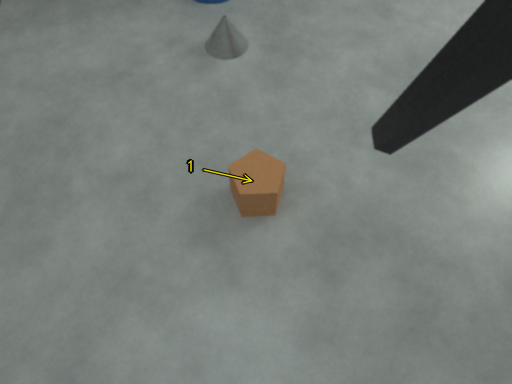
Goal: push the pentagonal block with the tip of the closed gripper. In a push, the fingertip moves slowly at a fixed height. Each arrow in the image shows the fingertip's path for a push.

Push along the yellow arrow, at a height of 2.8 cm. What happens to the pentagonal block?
It slides along with almost no turn.
